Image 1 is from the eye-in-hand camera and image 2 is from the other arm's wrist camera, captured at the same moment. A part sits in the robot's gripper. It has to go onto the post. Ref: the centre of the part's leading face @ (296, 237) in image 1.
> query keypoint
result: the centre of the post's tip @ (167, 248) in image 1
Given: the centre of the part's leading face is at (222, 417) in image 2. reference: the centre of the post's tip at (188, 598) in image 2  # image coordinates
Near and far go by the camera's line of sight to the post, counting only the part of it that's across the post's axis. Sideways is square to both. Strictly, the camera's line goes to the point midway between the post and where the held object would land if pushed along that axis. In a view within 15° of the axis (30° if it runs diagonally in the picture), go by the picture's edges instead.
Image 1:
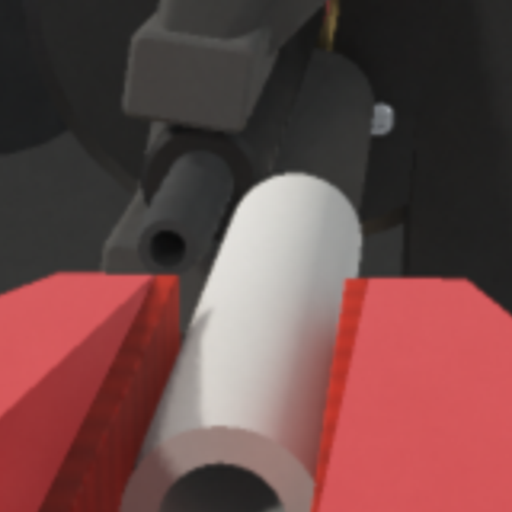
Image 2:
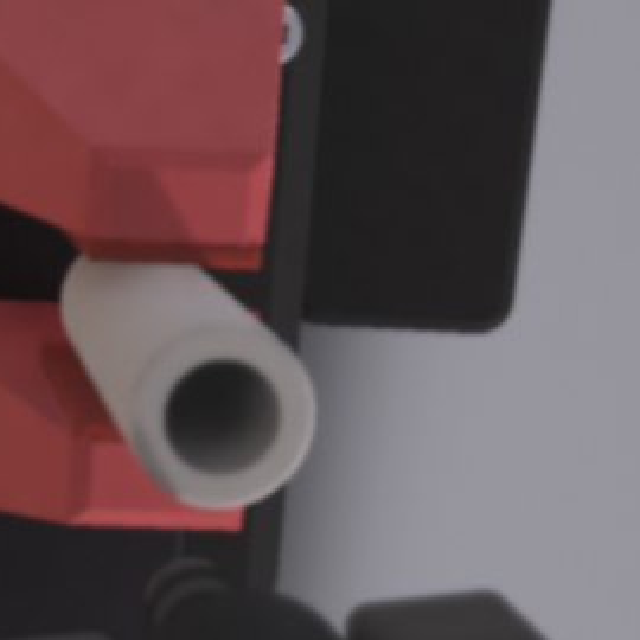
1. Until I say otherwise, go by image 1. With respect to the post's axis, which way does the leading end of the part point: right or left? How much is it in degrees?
0°

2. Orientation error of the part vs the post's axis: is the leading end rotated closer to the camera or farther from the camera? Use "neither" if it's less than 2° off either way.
neither

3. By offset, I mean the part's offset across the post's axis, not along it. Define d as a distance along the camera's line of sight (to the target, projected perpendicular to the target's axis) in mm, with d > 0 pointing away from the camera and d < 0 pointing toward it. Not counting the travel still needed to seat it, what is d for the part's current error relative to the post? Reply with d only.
-4

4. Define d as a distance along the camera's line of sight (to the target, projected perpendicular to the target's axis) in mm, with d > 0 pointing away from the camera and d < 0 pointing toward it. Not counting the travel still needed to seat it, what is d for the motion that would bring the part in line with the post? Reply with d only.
4
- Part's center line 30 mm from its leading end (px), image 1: (246, 431)
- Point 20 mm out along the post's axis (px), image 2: (139, 506)
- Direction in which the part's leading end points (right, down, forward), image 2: [0.04, 0.27, -0.96]
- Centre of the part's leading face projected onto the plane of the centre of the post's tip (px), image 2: (222, 418)
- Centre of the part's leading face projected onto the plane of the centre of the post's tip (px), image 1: (296, 236)

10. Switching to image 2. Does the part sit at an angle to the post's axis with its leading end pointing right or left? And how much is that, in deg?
0°

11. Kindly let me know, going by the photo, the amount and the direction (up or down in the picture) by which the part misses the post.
Up, 9 mm
